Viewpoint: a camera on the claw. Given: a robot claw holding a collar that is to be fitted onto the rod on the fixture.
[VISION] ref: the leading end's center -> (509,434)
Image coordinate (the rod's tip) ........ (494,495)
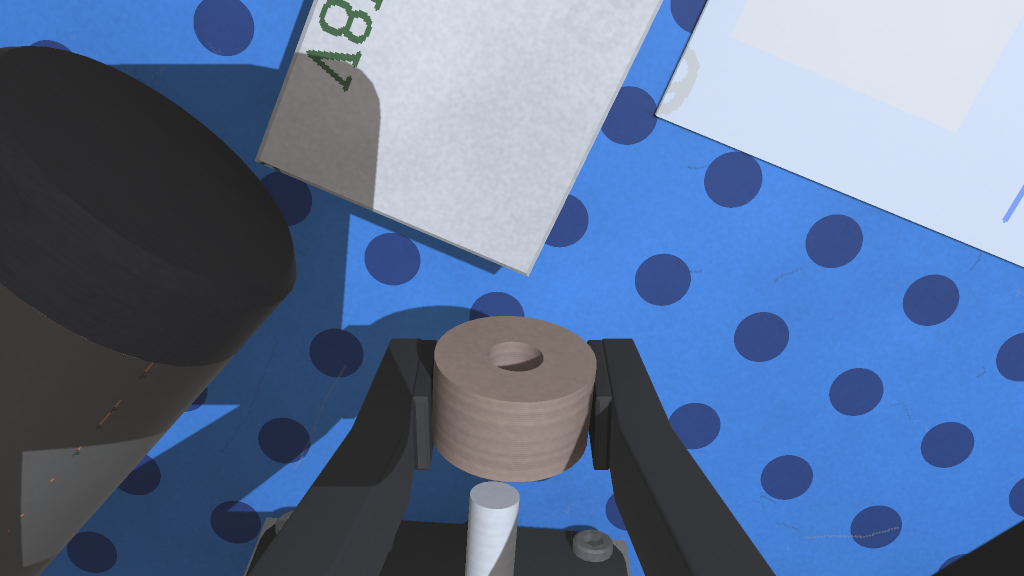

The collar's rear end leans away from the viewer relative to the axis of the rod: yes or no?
No

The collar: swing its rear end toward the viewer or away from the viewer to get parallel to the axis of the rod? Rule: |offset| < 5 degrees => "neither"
Away

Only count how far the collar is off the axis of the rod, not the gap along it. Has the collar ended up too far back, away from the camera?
Yes

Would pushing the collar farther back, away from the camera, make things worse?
Yes
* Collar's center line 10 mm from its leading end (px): (514,367)
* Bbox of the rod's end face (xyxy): [470, 481, 519, 509]
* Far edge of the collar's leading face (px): (512,391)
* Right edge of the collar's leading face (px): (586,440)
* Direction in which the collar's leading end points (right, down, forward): [-0.07, 0.88, 0.47]
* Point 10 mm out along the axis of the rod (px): (499,426)
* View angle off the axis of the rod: 57 degrees
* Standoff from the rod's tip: 8.2 mm
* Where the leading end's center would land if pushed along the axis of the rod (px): (504,490)
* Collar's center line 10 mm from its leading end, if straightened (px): (514,363)
